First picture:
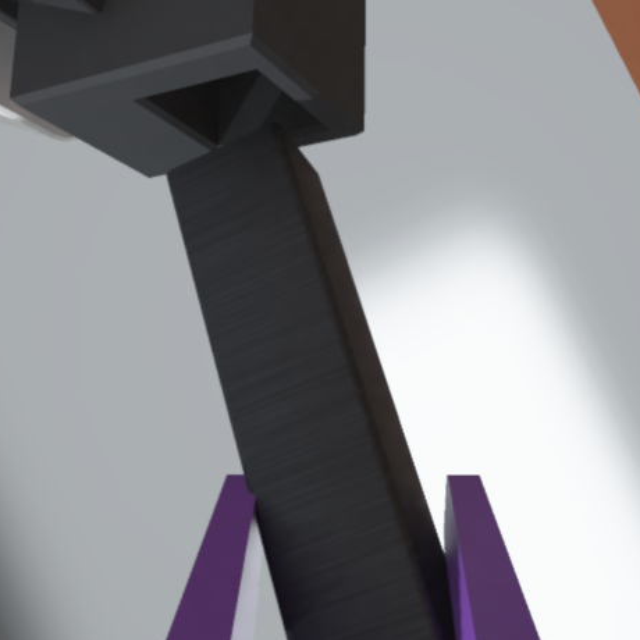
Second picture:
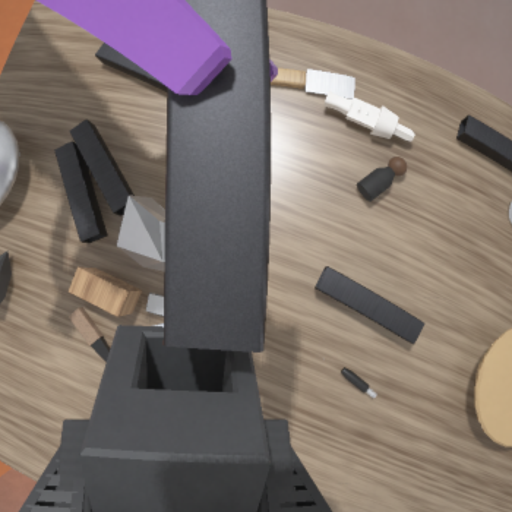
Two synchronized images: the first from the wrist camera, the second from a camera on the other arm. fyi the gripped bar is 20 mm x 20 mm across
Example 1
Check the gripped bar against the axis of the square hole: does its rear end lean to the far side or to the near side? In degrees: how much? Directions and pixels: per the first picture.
12 deg to the near side
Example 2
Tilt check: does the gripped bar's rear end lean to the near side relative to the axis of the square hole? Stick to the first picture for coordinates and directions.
Yes
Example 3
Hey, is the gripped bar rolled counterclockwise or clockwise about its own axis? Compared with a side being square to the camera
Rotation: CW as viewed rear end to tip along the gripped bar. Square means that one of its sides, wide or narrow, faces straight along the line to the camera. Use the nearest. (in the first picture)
Counterclockwise
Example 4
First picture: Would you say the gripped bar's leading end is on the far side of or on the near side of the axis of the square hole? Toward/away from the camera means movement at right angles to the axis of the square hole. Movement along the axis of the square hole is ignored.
Far side
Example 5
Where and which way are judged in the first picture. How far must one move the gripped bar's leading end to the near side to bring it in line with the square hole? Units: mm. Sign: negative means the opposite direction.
+7
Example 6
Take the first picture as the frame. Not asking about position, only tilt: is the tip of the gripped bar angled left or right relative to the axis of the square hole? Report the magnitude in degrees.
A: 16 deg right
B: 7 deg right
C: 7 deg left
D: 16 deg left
D
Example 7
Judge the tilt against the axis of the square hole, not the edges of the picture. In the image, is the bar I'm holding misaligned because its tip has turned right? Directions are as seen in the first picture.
No
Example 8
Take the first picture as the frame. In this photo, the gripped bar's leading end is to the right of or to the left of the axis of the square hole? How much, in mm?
2 mm right
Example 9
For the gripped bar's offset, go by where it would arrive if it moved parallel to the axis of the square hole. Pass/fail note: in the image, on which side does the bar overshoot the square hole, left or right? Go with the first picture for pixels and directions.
Right
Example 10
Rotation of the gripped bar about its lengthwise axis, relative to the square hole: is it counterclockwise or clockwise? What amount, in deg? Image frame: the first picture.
10 deg clockwise
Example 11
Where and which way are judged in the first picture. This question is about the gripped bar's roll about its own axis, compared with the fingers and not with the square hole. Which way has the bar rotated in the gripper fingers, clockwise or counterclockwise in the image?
Counterclockwise
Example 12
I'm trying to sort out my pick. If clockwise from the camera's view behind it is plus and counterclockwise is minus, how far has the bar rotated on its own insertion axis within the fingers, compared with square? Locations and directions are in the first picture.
-19°
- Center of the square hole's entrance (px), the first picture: (234, 115)
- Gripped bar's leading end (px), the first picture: (245, 175)
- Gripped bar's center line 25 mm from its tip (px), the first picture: (285, 308)
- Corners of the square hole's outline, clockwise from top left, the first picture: (141, 101), (254, 73), (323, 128), (217, 151)
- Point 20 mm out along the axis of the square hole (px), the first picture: (229, 235)
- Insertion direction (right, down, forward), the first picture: [0.01, -0.97, 0.23]
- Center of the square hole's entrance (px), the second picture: (186, 359)
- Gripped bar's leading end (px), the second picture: (217, 338)
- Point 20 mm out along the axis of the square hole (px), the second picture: (189, 279)
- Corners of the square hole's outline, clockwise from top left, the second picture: (145, 333), (227, 336), (233, 389), (136, 385)
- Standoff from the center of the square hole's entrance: 7 mm
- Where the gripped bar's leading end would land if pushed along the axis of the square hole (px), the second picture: (215, 365)
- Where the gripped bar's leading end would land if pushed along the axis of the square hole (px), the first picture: (247, 134)
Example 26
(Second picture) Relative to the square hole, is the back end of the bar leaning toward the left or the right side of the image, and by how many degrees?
Toward the left side, 2 degrees
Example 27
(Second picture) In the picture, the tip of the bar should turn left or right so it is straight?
left
